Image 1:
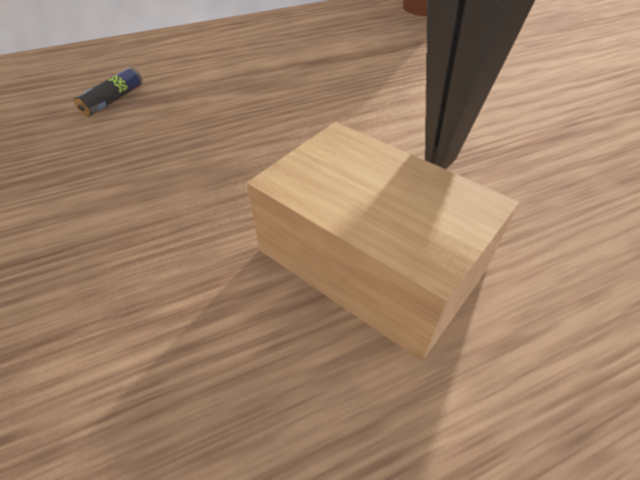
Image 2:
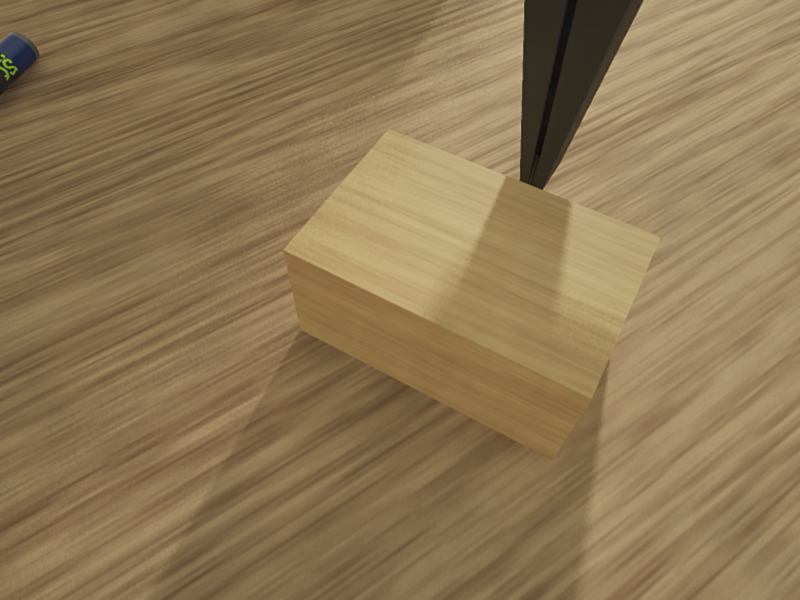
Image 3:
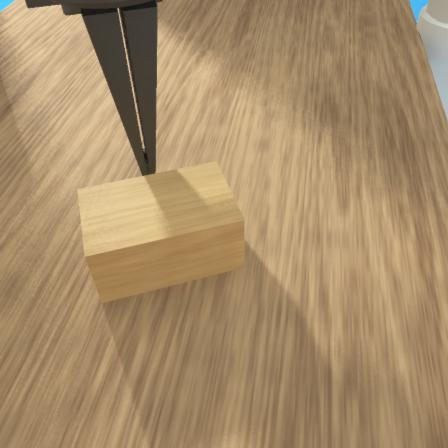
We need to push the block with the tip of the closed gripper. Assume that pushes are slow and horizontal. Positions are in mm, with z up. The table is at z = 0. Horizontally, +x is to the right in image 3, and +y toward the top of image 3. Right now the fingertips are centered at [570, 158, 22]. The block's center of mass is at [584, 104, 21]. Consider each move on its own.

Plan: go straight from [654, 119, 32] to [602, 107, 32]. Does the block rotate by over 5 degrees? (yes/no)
no

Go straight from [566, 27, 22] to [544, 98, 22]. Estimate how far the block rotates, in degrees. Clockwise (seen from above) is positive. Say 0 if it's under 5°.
37

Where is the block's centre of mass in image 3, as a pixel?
[161, 228]
